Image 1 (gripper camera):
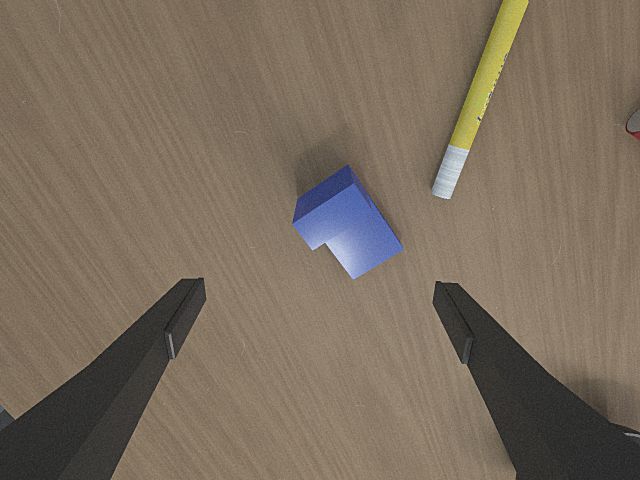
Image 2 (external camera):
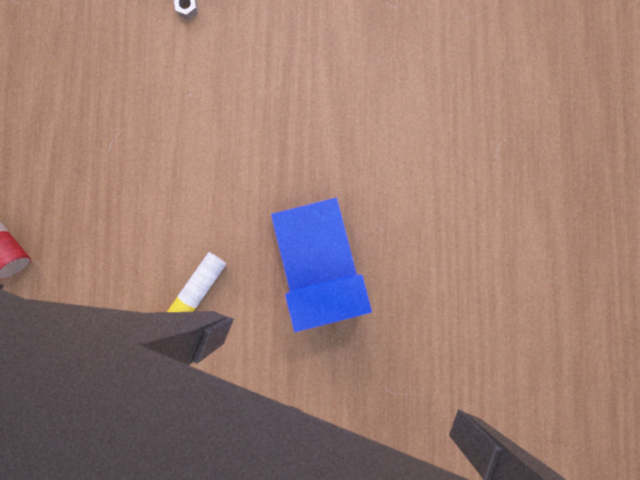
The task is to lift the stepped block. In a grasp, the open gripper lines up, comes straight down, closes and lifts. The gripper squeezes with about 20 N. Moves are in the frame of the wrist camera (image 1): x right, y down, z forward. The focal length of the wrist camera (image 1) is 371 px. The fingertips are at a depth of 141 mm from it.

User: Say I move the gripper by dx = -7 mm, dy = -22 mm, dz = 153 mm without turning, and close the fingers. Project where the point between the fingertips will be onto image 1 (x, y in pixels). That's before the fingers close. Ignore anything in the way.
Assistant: [311, 236]

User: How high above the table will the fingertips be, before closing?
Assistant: 31 mm

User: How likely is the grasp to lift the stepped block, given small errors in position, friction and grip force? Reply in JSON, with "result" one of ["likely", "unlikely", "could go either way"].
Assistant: {"result": "unlikely"}

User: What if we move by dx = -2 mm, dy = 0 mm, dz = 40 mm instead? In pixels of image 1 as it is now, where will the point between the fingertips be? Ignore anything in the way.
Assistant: [315, 279]

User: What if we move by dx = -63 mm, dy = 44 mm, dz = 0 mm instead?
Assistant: [154, 404]
